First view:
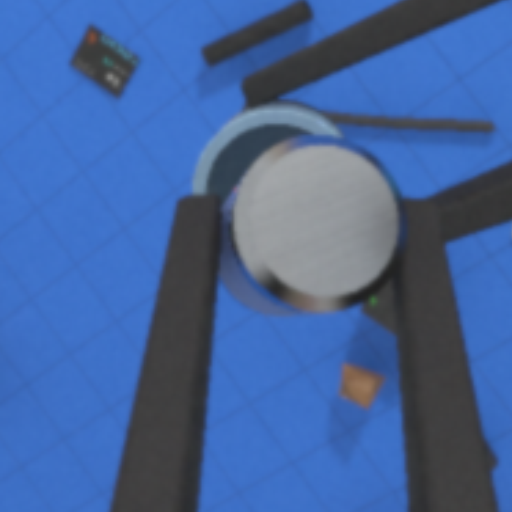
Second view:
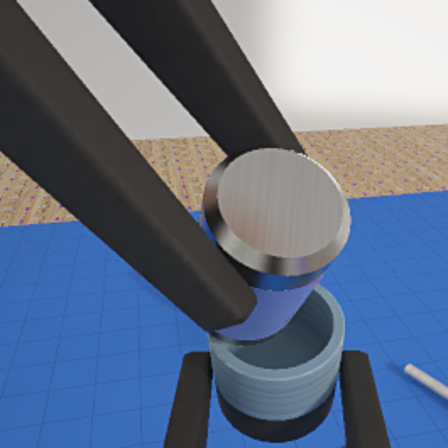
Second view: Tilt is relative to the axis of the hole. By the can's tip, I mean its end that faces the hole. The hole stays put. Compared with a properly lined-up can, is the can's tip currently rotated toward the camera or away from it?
The tip is rotated 19° away from the camera.
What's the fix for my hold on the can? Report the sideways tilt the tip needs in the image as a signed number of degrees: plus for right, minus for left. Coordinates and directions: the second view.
12°
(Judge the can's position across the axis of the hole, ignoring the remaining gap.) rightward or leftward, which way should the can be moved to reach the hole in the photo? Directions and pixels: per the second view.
rightward
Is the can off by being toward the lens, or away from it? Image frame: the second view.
Away from the lens, 3.8 mm.
